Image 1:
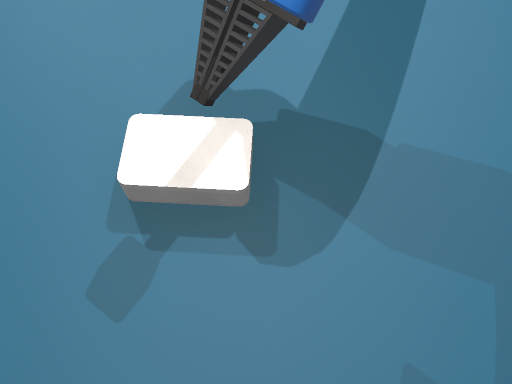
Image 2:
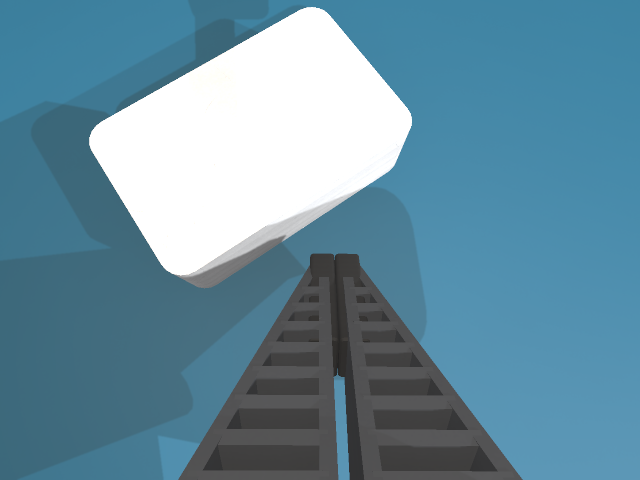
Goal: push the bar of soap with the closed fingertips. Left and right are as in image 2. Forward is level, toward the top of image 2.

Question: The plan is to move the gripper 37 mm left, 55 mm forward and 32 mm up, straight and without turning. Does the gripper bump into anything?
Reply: Yes
